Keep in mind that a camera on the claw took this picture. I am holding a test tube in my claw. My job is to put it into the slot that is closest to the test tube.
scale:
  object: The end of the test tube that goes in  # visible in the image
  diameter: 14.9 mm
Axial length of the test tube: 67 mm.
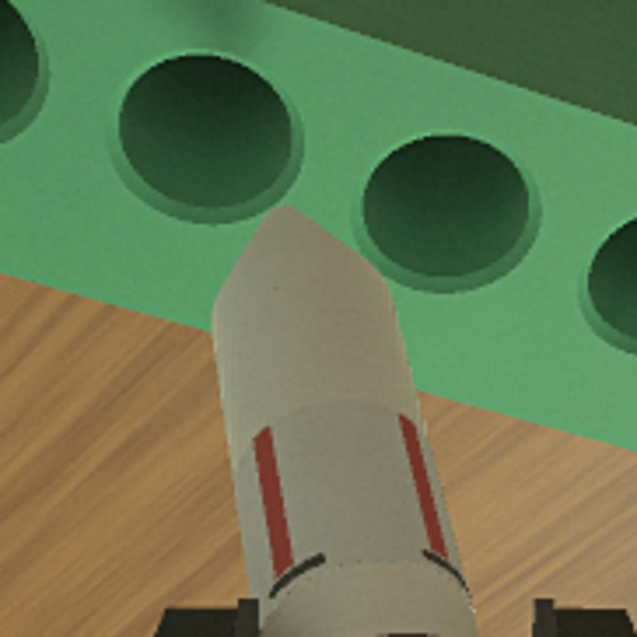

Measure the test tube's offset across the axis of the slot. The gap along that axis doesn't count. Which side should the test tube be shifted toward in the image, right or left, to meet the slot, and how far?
Left, 7.4 mm

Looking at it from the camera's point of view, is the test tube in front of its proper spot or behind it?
behind

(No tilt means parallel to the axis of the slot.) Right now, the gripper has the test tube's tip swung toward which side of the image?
Left
